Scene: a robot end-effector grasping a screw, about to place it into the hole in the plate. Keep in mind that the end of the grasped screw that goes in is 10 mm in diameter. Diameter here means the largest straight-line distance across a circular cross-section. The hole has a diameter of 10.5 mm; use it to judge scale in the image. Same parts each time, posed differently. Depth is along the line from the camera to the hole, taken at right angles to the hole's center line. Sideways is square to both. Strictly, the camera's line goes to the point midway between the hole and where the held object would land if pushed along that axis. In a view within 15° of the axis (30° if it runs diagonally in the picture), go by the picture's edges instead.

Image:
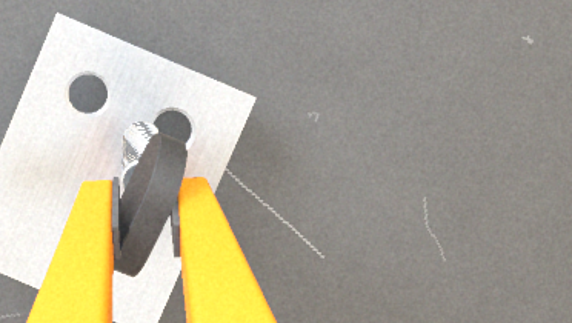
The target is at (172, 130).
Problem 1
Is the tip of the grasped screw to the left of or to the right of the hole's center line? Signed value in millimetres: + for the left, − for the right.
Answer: +8.0

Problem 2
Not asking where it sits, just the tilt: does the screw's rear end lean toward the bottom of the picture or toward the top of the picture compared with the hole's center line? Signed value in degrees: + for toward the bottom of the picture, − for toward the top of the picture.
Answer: +11

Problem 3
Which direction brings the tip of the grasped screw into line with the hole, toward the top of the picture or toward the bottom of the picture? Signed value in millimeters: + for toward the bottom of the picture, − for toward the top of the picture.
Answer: -1.6
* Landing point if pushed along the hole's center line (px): (141, 136)

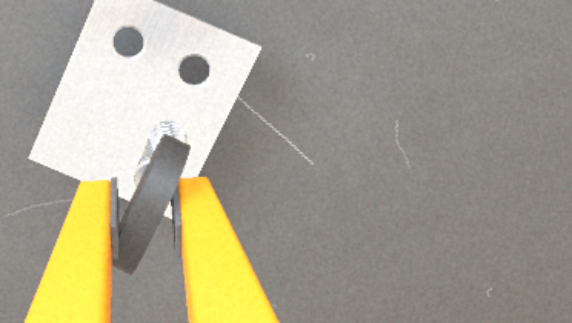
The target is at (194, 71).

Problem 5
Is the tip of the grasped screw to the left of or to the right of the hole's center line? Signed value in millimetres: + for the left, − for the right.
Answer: +8.5

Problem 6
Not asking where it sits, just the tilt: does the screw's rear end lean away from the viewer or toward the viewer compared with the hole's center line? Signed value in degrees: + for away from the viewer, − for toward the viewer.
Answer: 0

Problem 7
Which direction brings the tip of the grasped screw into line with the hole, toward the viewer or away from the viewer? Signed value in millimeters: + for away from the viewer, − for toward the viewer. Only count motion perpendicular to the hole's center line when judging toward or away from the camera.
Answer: -0.5
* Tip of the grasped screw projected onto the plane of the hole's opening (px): (168, 74)

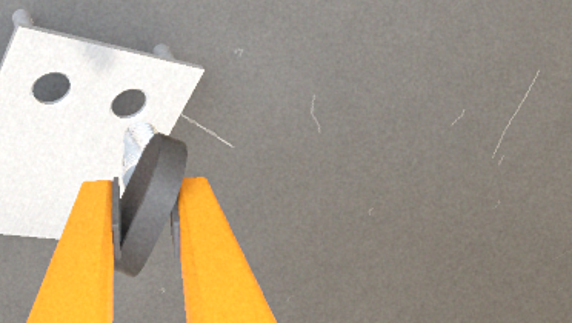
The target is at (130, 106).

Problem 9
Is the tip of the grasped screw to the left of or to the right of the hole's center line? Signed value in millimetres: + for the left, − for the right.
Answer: +1.0

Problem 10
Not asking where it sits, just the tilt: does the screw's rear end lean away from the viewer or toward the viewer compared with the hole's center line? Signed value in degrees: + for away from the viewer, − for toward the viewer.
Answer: -23

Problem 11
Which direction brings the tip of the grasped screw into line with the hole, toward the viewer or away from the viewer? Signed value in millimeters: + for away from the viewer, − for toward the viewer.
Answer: +3.5
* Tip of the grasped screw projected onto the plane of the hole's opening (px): (123, 99)

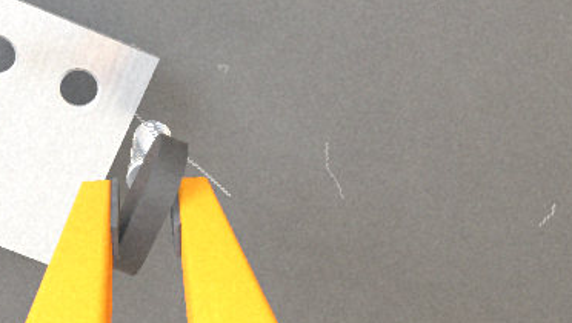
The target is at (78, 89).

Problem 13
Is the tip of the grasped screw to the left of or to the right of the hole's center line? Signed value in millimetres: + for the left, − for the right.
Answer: -20.4

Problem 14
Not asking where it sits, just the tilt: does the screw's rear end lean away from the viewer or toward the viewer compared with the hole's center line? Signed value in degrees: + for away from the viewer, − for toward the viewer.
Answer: +1

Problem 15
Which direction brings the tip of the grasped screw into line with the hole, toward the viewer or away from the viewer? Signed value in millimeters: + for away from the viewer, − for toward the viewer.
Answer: -8.1
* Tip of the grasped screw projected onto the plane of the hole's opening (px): (151, 123)

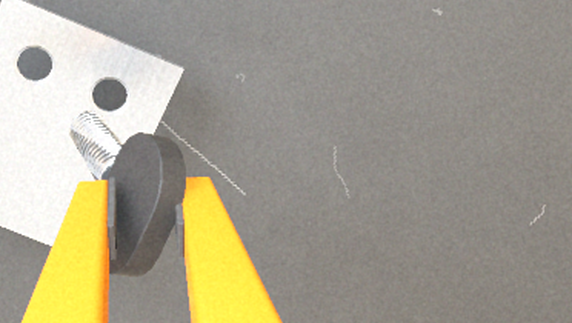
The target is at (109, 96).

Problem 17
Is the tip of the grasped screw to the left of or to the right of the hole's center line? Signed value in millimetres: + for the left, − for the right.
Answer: +5.1

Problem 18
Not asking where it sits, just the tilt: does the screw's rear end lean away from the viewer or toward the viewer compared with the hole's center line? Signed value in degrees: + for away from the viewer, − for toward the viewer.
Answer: +5

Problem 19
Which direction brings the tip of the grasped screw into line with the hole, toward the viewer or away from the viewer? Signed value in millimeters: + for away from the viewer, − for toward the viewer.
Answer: +1.1
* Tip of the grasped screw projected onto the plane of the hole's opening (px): (92, 90)

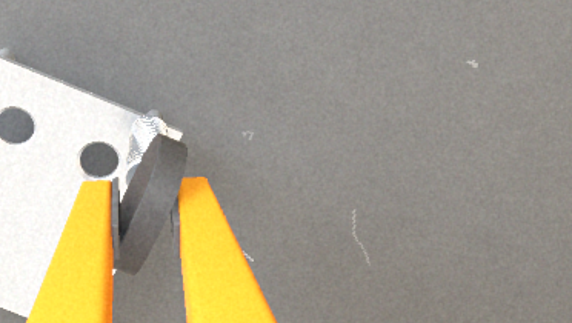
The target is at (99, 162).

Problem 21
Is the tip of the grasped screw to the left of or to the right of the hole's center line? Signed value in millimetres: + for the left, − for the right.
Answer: -12.4

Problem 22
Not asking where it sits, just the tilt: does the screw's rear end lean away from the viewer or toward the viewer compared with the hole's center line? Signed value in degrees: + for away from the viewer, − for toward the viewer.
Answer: +2

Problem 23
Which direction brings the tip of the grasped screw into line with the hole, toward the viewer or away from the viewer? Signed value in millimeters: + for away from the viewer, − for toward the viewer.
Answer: +10.1
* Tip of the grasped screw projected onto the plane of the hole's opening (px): (149, 131)

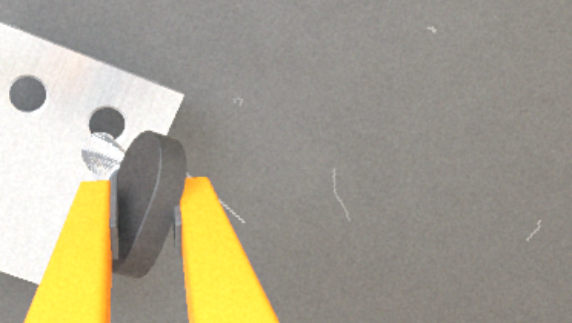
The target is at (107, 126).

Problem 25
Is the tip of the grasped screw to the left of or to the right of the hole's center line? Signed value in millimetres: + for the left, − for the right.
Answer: +2.8

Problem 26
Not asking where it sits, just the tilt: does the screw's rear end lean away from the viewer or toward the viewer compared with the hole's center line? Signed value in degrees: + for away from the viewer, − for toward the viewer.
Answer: -2
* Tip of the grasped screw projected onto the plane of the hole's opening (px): (97, 127)

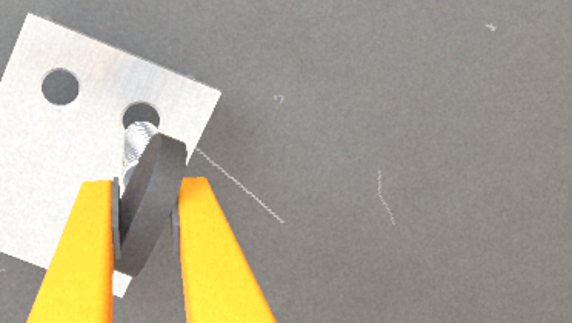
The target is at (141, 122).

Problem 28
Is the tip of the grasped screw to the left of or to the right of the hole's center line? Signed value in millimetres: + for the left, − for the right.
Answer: 0.0

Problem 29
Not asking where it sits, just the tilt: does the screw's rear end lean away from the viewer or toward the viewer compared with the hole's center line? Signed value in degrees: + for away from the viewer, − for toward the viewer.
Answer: 0

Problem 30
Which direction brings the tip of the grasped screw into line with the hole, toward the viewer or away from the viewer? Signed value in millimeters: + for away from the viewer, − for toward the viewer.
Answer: 0.0
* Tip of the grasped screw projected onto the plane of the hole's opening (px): (141, 122)
